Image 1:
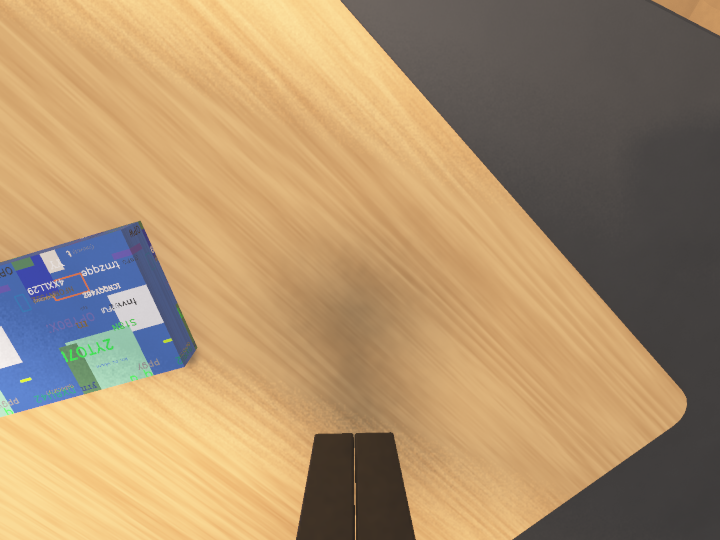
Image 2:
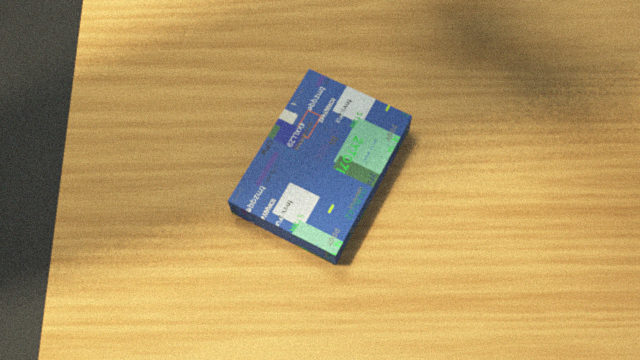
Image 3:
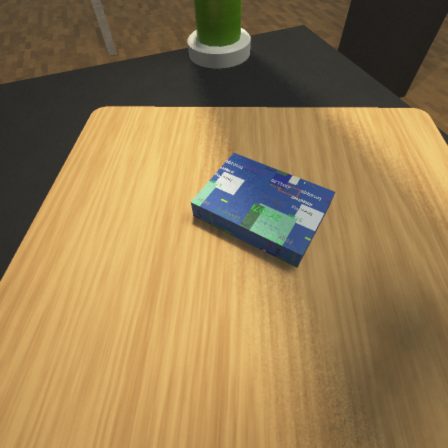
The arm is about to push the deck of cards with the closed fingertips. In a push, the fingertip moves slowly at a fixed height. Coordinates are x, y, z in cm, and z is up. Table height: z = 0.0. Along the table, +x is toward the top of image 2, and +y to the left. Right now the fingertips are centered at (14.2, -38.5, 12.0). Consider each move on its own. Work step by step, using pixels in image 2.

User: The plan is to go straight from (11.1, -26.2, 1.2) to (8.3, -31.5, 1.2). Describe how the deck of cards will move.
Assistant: Center of mass: (321, 164)
Path: (260, 53) to (347, 93)
Looking along the push, its line passes 4.7 cm left of the center of mass.
Pushing on the left turns it clockwise.
Answer: It slides, and turns clockwise by about 25° (seen from above).

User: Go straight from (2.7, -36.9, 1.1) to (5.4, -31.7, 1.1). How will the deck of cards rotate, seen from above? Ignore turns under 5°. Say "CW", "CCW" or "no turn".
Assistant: Center of mass: (321, 164)
Path: (441, 179) to (351, 137)
Looking along the push, its line passes 2.3 cm right of the center of mass.
Pushing on the right turns it counterclockwise.
Answer: CCW

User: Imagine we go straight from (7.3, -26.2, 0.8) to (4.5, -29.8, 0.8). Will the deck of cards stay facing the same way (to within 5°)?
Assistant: Center of mass: (321, 164)
Path: (258, 111) to (318, 153)
Looking along the push, its line passes 0.5 cm left of the center of mass.
Pushing on the left turns it clockwise.
Answer: No
